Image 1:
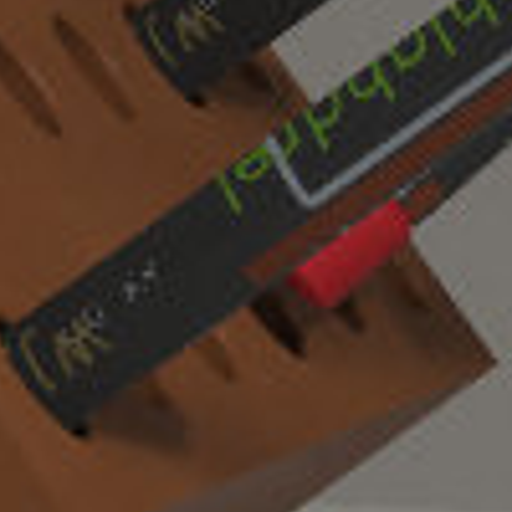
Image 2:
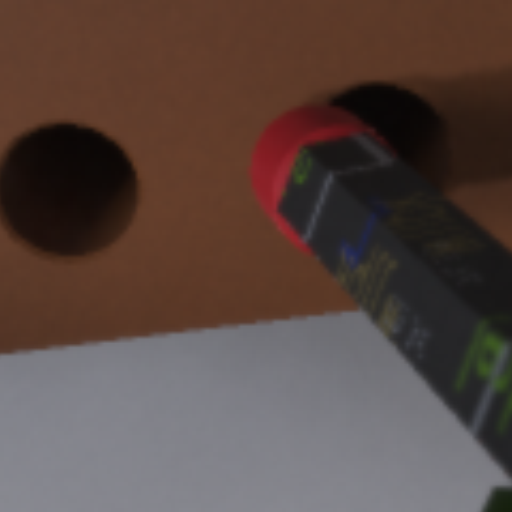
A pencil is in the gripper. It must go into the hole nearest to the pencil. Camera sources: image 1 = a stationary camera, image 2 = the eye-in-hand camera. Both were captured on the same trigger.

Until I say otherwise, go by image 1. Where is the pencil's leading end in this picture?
(280, 273)

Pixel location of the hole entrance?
(265, 302)

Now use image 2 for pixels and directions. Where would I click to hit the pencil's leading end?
(312, 166)

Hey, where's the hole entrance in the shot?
(378, 153)

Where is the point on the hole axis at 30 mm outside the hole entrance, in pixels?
(376, 300)

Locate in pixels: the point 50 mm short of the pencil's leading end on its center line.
(484, 334)

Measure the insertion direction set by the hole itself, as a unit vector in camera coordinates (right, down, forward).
[0.00, -0.32, 0.95]

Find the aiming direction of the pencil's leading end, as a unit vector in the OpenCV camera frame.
[-0.23, -0.19, 0.96]

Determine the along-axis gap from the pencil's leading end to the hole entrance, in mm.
3.7 mm

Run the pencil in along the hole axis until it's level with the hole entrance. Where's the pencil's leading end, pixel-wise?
(313, 150)

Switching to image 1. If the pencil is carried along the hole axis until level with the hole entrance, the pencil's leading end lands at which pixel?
(246, 298)

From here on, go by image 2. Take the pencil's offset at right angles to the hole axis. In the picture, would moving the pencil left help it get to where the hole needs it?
No

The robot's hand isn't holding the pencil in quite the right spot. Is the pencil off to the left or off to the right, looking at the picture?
It's off to the left.

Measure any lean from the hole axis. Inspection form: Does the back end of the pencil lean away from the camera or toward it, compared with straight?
The back end leans 9° toward the camera.

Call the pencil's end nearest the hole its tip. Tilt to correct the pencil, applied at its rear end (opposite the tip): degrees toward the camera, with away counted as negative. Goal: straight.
-9°

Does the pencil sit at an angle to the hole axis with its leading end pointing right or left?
Left

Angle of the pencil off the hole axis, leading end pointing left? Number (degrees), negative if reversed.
13

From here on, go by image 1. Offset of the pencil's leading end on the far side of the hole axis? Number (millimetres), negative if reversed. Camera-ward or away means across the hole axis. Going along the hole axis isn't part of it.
-4.9

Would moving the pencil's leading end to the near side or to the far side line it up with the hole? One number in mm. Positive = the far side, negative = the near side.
4.9
